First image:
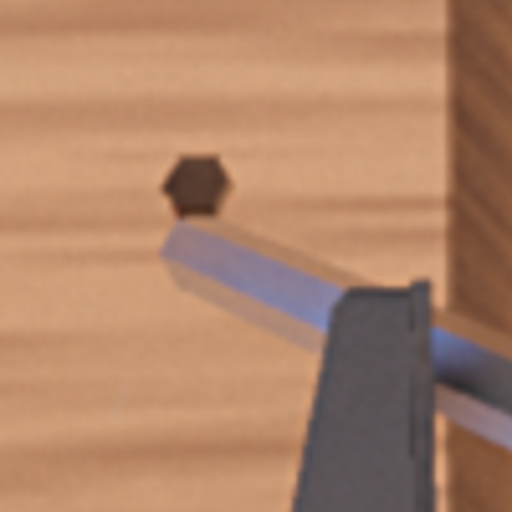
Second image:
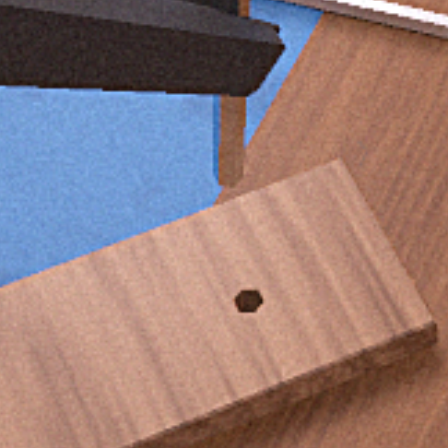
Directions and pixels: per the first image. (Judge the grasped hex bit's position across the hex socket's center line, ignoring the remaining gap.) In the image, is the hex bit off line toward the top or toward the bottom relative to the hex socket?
Toward the top
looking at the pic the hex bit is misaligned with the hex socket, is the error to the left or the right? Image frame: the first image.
to the left
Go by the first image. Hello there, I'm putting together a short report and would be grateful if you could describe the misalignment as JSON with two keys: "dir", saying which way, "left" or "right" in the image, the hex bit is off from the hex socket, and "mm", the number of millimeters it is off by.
{"dir": "left", "mm": 1}
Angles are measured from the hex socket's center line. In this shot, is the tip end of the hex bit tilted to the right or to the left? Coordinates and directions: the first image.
It's tilted to the left.
